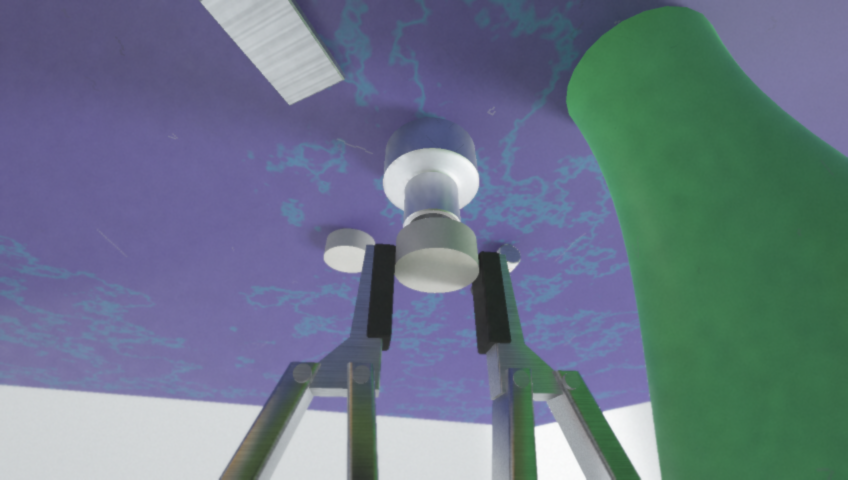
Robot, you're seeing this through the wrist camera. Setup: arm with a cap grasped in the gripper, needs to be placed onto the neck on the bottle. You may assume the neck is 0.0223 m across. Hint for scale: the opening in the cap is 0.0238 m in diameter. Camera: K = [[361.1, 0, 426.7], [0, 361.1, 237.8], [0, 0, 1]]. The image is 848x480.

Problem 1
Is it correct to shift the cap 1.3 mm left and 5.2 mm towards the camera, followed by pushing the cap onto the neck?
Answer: No. That move goes the wrong way. Move the cap 1.3 mm left and 5.2 mm away from the camera. Then guide it straight on.
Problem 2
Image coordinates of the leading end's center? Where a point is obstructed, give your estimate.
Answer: (436, 242)
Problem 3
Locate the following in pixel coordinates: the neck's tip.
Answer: (432, 228)
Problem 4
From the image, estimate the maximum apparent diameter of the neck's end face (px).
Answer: 55 px
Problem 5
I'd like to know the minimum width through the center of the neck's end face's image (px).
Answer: 34 px
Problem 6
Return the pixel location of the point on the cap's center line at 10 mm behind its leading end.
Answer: (436, 266)
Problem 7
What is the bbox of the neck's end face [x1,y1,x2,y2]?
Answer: [404, 210, 459, 244]
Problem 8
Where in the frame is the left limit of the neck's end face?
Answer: (404, 229)
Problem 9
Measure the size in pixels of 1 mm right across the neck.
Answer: 2.6
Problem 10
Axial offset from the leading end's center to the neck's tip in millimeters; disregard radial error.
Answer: 10.6 mm
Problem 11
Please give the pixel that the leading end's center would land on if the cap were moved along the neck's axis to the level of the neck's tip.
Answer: (435, 219)
